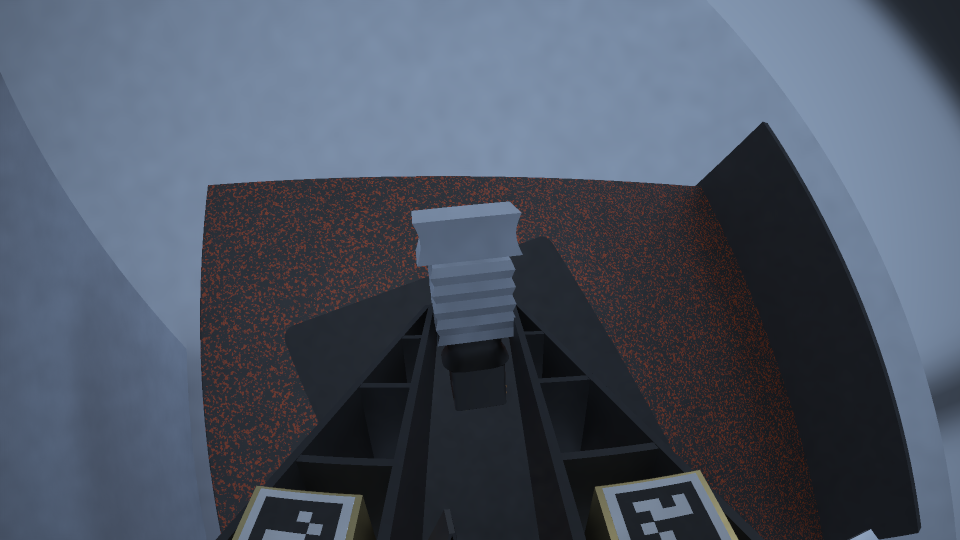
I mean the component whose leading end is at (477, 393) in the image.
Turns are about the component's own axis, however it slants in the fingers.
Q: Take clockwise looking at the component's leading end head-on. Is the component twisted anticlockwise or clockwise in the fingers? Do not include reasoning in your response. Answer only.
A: Clockwise
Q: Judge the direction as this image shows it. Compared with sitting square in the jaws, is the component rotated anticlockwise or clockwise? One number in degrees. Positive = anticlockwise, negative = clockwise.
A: 7
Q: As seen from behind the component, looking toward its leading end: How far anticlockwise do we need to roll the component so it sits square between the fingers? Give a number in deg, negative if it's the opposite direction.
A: -7
